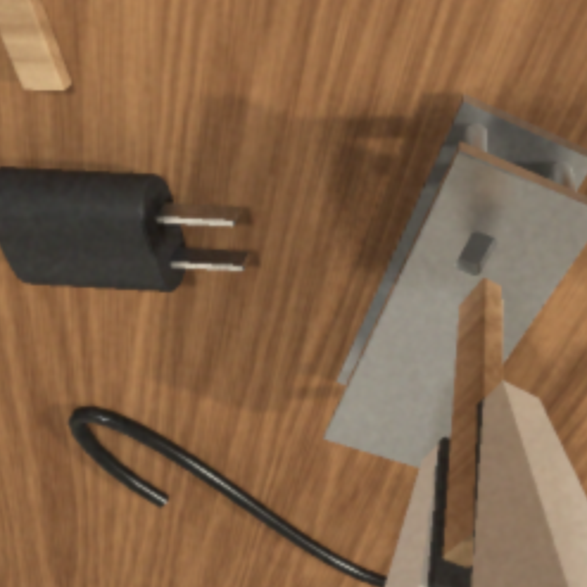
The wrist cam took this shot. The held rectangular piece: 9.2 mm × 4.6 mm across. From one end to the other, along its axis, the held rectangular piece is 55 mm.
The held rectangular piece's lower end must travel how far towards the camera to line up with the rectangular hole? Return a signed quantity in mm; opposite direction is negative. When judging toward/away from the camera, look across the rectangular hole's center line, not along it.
0
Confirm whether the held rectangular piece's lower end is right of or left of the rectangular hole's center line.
right
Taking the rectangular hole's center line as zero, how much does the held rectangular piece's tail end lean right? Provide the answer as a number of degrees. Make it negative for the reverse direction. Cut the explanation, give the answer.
0
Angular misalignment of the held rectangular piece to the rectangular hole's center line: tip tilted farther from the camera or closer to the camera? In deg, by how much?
0°
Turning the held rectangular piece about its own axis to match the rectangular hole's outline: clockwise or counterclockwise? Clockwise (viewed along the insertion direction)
counterclockwise
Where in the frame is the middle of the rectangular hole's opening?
(476, 254)
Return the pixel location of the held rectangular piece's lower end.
(480, 298)
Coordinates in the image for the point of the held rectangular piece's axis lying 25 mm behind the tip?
(477, 390)
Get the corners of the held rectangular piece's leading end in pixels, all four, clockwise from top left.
(483, 276), (503, 287), (476, 318), (457, 307)
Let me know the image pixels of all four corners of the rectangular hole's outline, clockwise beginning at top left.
(473, 229), (499, 239), (478, 277), (453, 267)
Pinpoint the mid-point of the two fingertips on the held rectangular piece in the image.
(477, 426)
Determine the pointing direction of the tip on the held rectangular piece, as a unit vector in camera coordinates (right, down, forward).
[0.06, -0.70, 0.71]
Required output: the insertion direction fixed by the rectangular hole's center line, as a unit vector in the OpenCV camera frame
[0.06, -0.70, 0.71]
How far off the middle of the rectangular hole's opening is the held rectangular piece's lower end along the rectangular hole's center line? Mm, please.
14 mm
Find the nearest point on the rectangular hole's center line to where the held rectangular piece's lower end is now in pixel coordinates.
(474, 296)
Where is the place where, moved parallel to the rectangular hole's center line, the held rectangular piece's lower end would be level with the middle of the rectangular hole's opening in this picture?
(481, 255)
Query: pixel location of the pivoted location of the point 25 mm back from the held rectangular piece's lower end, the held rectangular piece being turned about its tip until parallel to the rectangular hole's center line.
(477, 390)
